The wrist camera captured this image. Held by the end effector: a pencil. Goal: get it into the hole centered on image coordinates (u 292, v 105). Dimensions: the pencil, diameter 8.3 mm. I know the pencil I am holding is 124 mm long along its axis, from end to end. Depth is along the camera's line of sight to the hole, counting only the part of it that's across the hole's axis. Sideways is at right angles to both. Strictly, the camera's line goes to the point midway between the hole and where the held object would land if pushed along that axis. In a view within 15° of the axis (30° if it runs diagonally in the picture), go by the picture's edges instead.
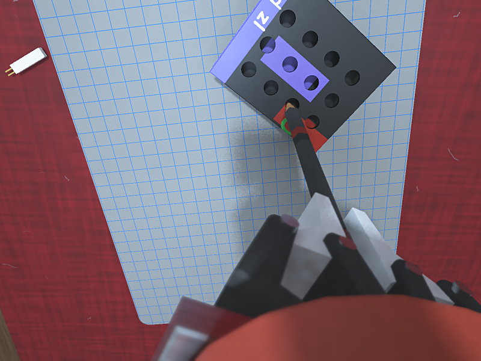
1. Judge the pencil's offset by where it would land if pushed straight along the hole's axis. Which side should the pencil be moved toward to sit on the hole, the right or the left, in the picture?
right

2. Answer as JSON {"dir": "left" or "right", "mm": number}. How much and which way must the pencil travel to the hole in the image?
{"dir": "right", "mm": 1.4}

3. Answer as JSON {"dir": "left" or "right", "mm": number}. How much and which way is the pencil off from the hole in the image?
{"dir": "left", "mm": 1.4}

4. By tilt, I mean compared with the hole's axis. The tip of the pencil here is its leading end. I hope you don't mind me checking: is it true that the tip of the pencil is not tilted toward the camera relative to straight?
No

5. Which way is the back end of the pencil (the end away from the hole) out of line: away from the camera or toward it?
Away from the camera

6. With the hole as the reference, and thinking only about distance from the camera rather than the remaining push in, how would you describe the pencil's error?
Closer to the camera than the target

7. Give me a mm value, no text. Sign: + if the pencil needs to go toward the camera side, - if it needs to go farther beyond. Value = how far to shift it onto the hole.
-6.2

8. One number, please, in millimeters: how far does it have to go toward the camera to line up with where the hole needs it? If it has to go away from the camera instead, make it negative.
-6.2 mm
